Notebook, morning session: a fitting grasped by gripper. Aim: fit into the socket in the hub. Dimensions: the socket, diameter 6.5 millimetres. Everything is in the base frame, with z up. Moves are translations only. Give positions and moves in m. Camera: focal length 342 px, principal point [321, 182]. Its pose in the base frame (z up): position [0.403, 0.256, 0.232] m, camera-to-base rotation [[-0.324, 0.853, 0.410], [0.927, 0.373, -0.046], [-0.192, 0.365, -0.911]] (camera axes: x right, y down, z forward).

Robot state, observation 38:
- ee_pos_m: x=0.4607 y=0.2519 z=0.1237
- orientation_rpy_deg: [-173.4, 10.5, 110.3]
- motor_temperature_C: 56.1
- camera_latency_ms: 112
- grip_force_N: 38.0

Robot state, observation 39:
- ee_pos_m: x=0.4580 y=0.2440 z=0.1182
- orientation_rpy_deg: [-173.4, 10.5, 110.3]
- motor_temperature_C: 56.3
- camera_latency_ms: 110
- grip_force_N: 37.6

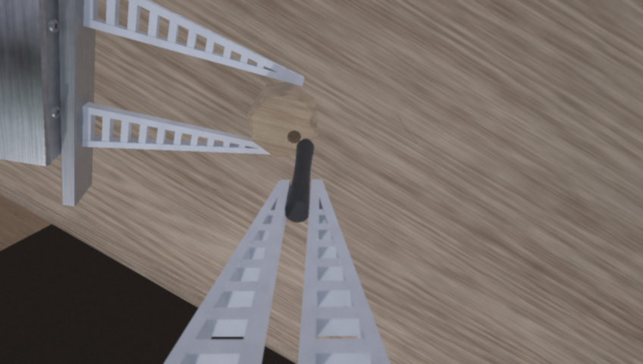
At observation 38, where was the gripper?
x=0.4607 y=0.2519 z=0.1237
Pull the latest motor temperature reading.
56.3 C
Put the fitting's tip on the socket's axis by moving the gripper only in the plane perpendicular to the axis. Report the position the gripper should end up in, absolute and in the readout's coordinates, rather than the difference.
x=0.4588 y=0.2389 z=0.1198
